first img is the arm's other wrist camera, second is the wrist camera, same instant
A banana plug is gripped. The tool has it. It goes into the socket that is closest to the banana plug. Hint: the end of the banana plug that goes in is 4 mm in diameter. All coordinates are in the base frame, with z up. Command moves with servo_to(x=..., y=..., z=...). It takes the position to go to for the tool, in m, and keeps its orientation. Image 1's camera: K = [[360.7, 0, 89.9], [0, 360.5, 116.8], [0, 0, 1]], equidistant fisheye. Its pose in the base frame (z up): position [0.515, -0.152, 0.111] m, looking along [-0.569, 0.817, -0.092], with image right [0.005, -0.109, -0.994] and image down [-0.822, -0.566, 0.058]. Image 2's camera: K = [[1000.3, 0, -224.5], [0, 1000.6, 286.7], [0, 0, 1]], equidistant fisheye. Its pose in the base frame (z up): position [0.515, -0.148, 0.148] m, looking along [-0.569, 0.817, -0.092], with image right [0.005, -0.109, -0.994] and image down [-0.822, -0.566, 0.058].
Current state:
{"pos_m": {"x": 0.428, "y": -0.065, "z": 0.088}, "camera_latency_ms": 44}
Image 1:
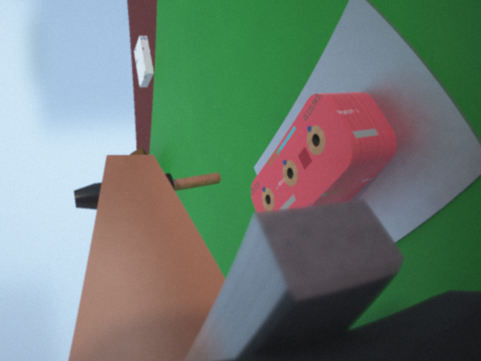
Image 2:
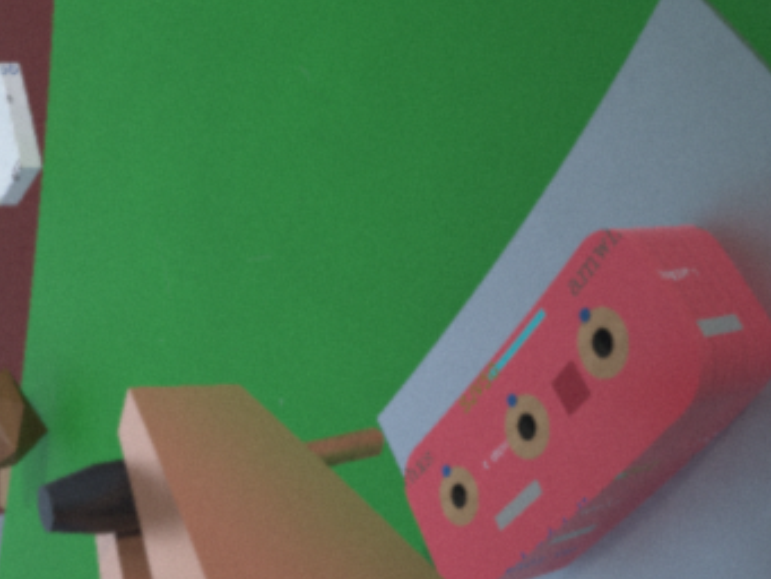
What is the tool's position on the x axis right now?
0.428
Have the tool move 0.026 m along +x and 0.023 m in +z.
servo_to(x=0.454, y=-0.065, z=0.111)
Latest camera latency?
44 ms
